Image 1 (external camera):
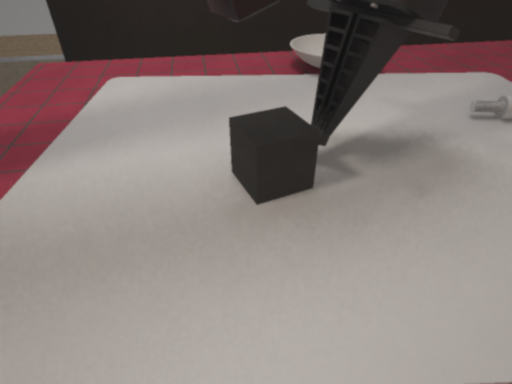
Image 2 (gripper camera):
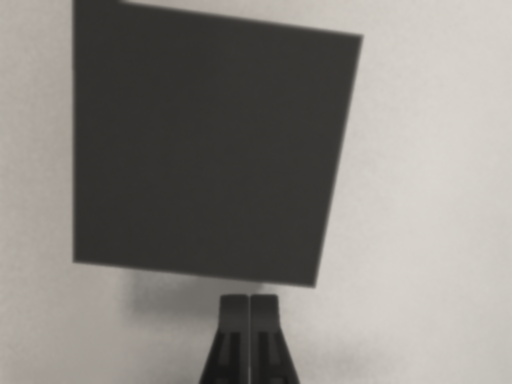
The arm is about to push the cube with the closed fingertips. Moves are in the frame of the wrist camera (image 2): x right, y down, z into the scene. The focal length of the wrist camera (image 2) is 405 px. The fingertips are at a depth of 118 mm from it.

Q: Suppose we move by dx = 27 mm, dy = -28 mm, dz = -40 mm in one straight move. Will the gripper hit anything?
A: Yes.
